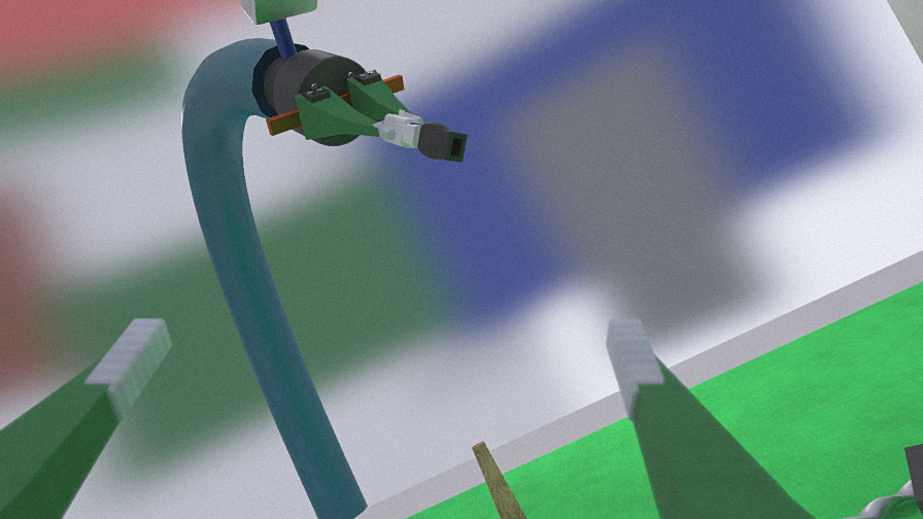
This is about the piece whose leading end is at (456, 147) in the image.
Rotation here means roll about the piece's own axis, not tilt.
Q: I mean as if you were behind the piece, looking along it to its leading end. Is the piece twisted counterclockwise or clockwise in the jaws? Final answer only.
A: Counterclockwise

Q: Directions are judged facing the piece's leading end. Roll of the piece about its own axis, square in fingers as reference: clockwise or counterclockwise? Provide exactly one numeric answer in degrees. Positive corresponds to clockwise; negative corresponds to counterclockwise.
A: 26

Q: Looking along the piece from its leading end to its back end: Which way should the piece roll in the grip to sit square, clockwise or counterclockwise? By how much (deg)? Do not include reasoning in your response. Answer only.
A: Counterclockwise, 26°
